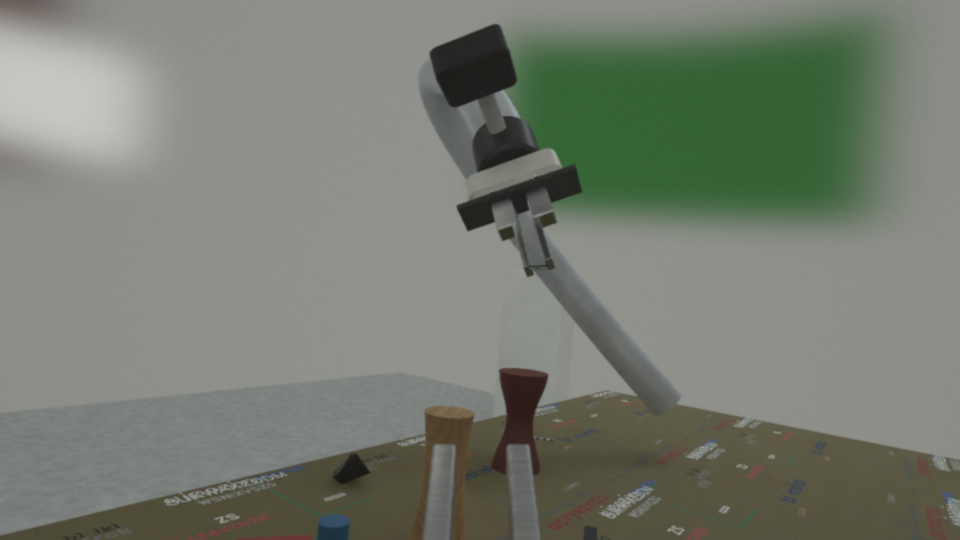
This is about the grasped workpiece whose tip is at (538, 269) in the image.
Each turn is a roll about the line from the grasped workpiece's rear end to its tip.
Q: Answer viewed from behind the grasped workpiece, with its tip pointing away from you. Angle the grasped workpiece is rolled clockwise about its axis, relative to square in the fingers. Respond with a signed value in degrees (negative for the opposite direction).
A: -17
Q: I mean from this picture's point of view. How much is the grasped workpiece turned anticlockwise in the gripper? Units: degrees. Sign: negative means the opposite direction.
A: -17
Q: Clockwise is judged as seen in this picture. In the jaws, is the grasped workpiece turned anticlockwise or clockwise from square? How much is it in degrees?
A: 17° clockwise
